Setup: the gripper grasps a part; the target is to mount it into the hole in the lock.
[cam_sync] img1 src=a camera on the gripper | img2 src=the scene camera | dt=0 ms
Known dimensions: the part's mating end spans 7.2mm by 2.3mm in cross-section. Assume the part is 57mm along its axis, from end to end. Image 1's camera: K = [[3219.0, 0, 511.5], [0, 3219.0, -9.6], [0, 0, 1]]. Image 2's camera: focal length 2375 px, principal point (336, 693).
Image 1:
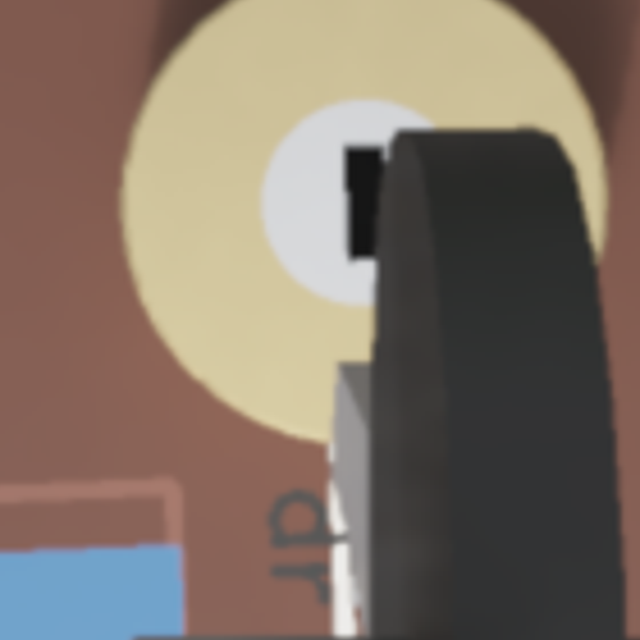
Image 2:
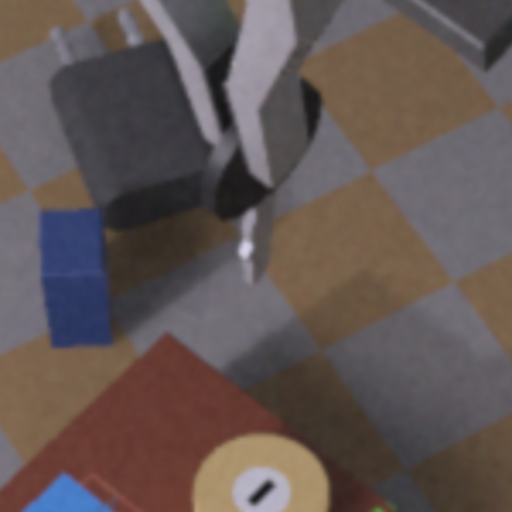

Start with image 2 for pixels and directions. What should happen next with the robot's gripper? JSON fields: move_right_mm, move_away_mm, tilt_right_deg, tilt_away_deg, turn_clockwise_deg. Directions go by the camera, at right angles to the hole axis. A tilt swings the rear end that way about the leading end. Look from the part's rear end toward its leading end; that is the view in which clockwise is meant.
{"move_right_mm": 1.7, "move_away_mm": 1.7, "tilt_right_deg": -3, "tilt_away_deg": 2, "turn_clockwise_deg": -2}
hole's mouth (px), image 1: (365, 202)
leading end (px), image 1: (363, 449)
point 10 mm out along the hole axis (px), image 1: (365, 214)
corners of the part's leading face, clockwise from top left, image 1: (332, 420), (395, 419), (395, 478), (332, 479)
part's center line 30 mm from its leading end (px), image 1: (429, 608)
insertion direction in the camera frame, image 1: [-0.05, -0.01, 1.00]
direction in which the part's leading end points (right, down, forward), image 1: [-0.11, 0.00, 0.99]
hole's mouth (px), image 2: (261, 492)
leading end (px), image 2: (251, 279)
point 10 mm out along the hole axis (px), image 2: (261, 471)
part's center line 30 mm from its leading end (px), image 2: (258, 191)
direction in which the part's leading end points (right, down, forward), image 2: [-0.07, 0.37, 0.93]
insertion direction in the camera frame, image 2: [-0.03, 0.40, 0.92]
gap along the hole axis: 89.4 mm
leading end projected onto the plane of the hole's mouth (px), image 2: (254, 499)
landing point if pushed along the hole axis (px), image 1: (364, 239)

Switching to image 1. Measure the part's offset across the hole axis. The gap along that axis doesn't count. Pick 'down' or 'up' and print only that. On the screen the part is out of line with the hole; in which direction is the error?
down
